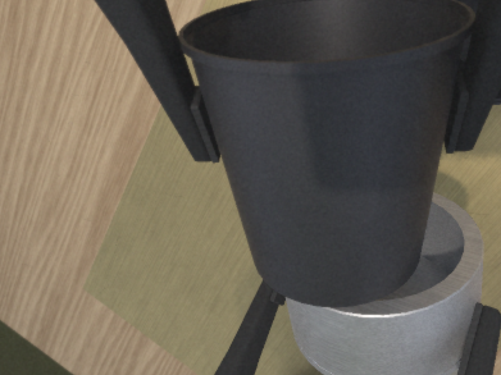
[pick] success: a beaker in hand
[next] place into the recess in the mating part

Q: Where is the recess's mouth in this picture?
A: (375, 237)
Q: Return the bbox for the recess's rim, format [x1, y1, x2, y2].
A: [293, 191, 463, 300]
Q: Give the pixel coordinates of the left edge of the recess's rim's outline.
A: (293, 245)
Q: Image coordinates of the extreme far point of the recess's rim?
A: (367, 192)
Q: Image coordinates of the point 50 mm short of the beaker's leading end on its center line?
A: (327, 85)
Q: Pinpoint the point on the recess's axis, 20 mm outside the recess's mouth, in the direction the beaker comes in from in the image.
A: (371, 183)
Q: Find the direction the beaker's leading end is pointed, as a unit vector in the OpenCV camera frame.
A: [0.07, 0.87, 0.49]
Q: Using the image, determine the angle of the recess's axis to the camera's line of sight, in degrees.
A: 51°
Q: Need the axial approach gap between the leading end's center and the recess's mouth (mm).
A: 3.6 mm
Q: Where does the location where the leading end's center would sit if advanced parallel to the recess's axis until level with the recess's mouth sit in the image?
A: (336, 252)
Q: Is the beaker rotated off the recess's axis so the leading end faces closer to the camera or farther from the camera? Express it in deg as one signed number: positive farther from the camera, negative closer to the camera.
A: 1
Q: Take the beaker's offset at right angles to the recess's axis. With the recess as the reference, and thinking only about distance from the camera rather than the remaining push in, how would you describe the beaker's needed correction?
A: Further from the camera
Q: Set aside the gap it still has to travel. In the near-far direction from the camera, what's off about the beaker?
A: It's too near the camera.
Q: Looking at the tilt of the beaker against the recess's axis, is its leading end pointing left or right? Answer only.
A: Left
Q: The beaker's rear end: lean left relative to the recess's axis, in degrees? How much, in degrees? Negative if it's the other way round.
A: -4
